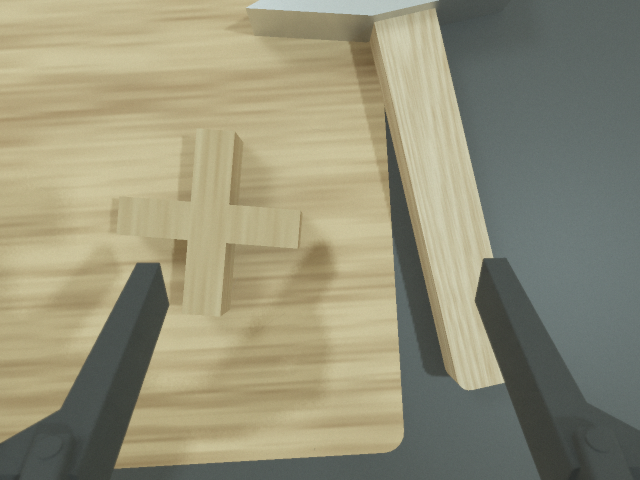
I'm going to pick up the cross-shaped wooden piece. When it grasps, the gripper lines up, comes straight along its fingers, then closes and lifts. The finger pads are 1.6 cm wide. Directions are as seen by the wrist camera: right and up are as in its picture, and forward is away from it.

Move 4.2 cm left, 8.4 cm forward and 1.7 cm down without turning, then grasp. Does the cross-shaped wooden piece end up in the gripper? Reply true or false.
true

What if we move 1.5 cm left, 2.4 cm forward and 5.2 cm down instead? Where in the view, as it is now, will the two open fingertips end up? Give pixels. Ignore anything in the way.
[140, 441] and [411, 438]

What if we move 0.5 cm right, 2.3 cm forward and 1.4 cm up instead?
[200, 235] and [472, 231]

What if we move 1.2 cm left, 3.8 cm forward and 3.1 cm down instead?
[163, 363] and [413, 360]

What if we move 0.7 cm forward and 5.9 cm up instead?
[171, 80] and [471, 75]

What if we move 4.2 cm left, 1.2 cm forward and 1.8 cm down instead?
[34, 342] and [325, 339]

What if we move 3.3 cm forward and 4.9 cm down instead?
[193, 420] and [449, 417]

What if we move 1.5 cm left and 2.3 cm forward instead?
[140, 278] and [411, 275]

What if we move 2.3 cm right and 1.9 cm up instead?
[249, 217] and [562, 213]
